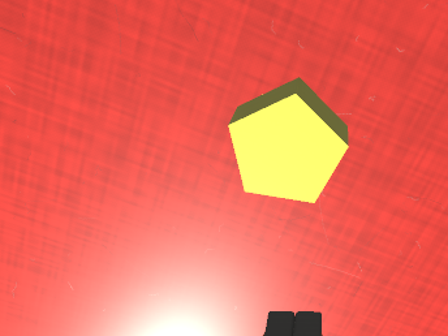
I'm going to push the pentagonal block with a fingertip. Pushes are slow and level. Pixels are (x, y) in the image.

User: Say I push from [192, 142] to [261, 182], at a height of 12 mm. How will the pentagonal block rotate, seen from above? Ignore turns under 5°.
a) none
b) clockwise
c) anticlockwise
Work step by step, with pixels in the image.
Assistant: In the image, it goes mostly right.
The center of mass is at [288, 143].
The push's line passes below the center of mass.
Pushing right, below the center of mass, turns it counterclockwise.
Answer: c
